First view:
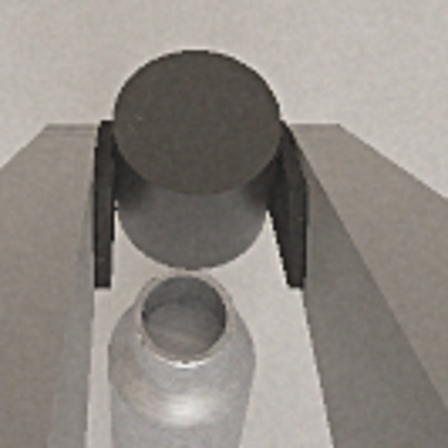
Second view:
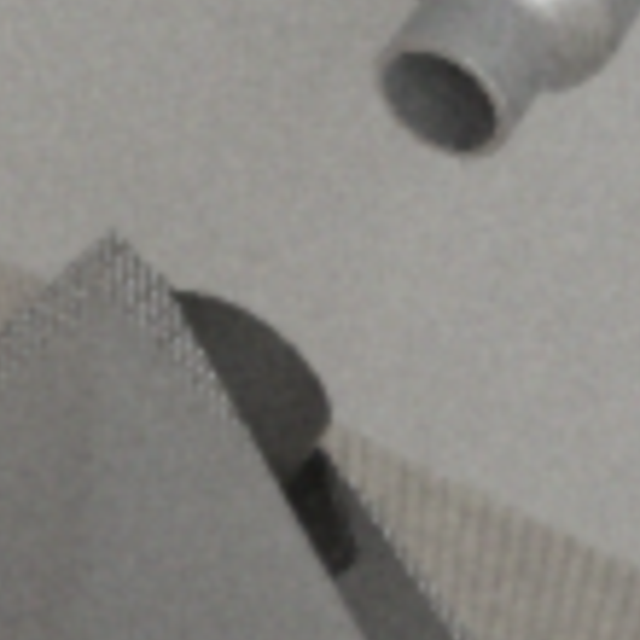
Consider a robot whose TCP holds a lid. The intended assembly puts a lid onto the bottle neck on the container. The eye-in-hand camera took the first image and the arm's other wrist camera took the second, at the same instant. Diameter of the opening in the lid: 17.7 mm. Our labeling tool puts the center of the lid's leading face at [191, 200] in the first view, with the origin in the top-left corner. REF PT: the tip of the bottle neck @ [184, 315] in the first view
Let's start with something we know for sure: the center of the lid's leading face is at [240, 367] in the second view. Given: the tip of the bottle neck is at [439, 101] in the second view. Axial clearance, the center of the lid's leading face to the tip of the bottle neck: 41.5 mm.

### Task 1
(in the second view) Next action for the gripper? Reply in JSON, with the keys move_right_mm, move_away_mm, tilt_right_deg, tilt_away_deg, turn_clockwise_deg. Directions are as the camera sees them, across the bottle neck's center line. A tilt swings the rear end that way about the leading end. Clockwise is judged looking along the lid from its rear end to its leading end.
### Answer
{"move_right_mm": -0.2, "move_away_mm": 0.0, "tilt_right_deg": 0, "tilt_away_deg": 0, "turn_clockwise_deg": 0}
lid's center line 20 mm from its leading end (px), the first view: [196, 127]
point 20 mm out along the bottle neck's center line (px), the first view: [188, 264]
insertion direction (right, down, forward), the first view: [0.00, 0.60, 0.80]
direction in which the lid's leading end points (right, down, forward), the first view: [0.00, 0.60, 0.80]
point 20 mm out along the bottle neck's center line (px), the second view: [350, 221]
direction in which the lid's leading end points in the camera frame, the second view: [0.57, -0.64, 0.51]
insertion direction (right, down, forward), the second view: [0.57, -0.64, 0.51]
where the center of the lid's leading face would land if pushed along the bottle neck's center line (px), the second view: [440, 103]
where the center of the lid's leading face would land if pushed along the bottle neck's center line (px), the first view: [183, 315]

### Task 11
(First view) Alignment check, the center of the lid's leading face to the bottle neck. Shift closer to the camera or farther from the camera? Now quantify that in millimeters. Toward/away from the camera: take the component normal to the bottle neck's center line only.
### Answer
0.0 mm
